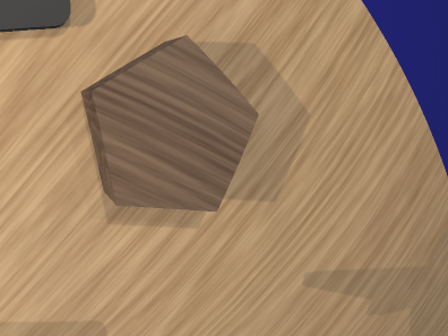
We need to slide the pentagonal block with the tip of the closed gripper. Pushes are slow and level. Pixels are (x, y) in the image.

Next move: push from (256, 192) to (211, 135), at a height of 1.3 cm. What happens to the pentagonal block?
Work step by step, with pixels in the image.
In the image, it goes mostly up.
The center of mass is at (168, 129).
The push's line passes right of the center of mass.
Pushing up, right of the center of mass, turns it counterclockwise.
Answer: It slides, and turns counterclockwise by about 10° (seen from above).
